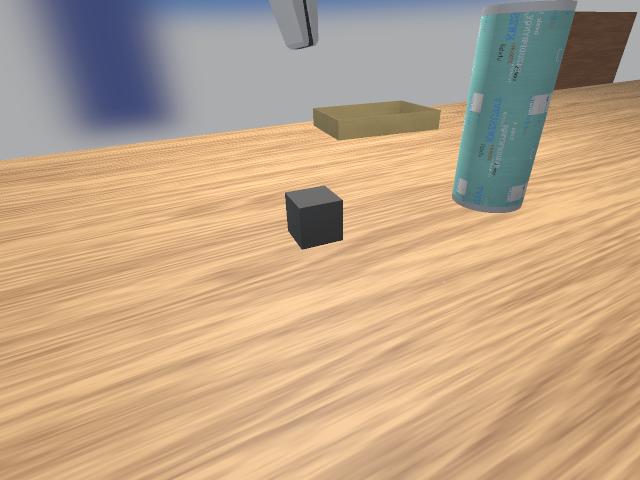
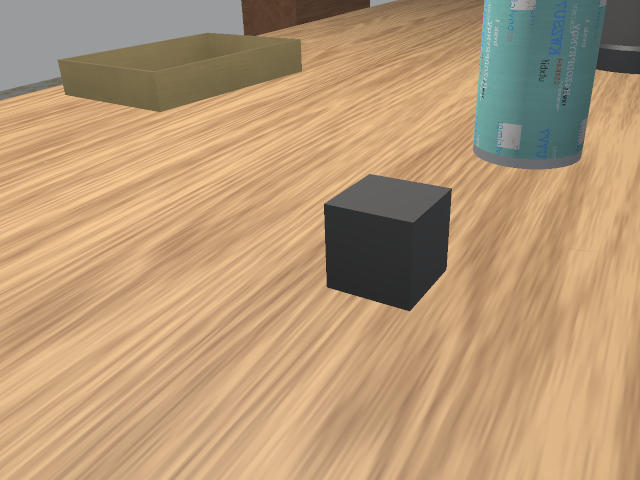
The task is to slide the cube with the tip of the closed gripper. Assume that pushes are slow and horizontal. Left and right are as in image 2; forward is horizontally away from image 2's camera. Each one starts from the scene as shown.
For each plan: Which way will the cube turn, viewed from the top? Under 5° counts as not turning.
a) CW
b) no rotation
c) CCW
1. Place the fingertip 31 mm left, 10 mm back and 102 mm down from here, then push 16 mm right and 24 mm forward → c
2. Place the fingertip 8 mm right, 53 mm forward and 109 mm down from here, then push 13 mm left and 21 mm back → a
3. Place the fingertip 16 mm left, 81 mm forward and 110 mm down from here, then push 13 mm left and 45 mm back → c
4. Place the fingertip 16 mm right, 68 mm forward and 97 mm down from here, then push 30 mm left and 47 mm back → a
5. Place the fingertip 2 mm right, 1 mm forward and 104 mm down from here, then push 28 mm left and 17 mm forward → a
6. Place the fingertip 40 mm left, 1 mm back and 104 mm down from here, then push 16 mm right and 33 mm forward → a
